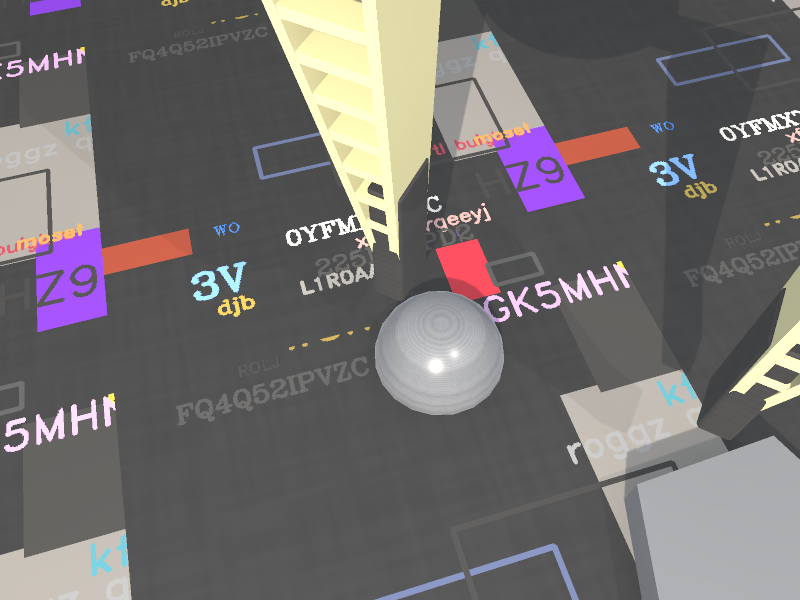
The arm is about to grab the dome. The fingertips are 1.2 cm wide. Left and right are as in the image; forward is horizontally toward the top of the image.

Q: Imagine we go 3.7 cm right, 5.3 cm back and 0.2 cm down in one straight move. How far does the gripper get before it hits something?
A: All the way
